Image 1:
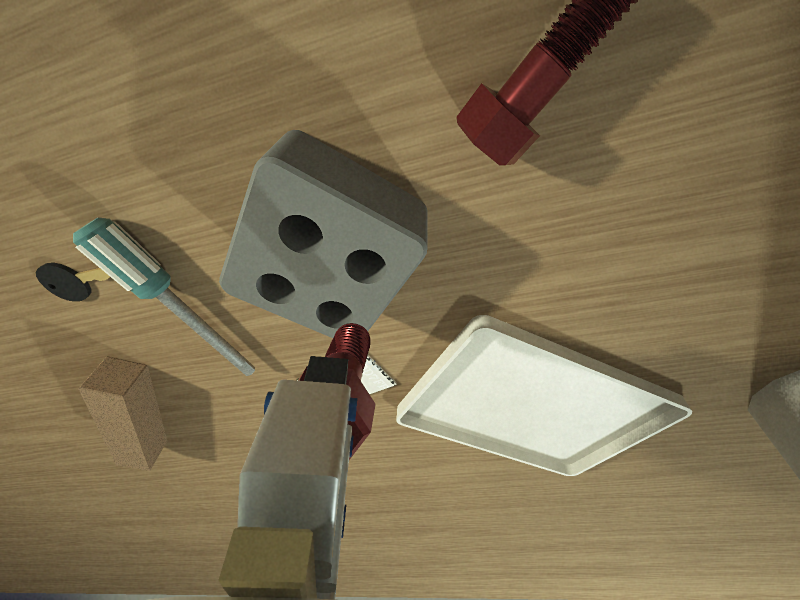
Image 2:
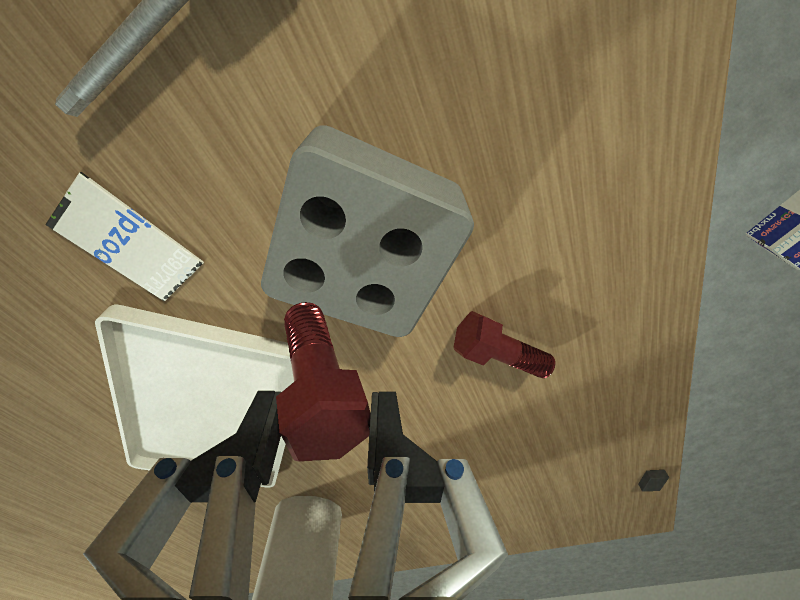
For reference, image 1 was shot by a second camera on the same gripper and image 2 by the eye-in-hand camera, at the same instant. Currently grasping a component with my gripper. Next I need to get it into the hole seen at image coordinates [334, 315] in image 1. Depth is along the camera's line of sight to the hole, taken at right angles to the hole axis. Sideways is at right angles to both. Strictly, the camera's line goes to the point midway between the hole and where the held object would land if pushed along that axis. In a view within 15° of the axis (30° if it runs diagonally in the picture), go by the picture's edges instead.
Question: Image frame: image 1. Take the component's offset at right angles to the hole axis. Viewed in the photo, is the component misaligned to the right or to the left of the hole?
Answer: Right
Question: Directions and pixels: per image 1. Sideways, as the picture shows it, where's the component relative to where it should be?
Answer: Too far right
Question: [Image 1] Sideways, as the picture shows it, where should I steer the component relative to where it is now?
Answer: Further left
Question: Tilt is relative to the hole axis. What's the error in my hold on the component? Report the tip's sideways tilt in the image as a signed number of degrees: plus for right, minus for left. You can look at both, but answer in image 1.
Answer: 4.3°
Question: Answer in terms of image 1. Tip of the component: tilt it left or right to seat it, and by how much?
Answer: Left by 4.3°
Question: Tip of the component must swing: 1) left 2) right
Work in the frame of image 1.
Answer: 1
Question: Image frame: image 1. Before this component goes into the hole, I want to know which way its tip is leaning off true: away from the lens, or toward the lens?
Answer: Away from the lens
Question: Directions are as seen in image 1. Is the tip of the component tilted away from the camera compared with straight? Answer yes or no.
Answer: yes
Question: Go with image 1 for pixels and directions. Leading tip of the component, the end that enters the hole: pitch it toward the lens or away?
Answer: Toward the lens
